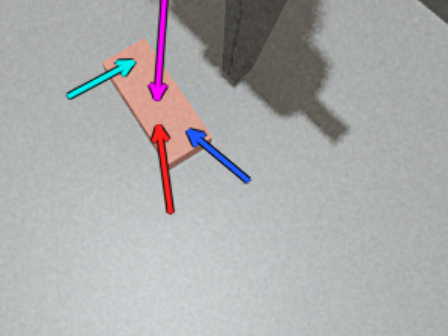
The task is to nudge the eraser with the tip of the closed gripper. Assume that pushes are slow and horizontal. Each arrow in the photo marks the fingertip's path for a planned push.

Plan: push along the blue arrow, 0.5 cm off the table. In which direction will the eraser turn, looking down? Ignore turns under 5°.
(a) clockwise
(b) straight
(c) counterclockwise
b
